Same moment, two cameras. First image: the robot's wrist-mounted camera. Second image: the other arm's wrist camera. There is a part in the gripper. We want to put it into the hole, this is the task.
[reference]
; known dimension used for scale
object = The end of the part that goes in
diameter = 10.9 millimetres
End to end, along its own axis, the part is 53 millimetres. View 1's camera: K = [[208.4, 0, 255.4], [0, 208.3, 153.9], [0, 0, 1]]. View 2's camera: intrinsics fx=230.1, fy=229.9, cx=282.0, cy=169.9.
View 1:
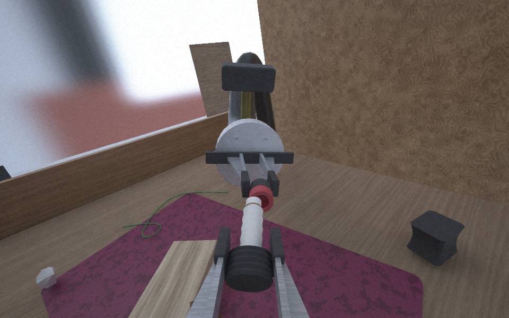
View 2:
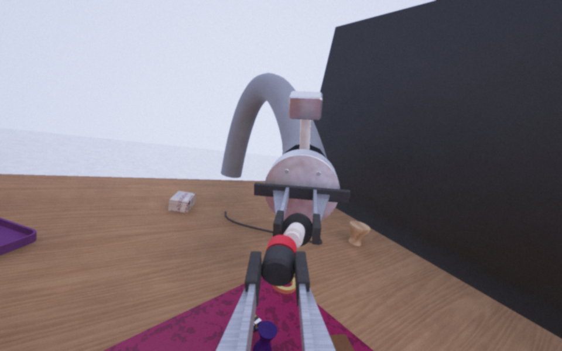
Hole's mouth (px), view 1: [261, 202]
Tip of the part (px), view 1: [253, 201]
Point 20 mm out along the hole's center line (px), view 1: [262, 218]
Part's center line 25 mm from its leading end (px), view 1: [251, 233]
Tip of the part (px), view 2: [291, 241]
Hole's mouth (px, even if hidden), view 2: [282, 247]
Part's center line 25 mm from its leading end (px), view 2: [295, 233]
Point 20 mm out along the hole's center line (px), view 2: [285, 230]
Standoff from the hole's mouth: 3.4 mm
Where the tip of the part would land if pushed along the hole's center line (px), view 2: [291, 244]
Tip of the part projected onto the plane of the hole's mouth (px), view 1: [253, 198]
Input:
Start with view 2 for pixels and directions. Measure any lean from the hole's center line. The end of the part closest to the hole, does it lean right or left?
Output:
It leans left.
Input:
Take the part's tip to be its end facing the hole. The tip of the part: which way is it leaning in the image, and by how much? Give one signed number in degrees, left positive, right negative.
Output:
4.8°
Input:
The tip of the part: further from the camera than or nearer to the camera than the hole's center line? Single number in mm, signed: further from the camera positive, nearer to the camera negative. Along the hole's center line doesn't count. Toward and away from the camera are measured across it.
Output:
-3.2
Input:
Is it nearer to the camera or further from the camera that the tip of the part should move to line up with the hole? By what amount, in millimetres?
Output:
Further, 3.2 mm
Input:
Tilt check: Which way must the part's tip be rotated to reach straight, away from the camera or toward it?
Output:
The tip must be rotated 21.4° away from the camera.
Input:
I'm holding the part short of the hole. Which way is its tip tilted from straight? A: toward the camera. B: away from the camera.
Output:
A
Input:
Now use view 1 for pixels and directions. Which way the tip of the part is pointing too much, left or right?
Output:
It points too much to the right.
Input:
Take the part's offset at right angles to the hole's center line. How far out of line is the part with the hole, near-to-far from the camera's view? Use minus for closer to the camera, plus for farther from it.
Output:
-2.8 mm
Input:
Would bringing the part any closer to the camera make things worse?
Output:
Yes
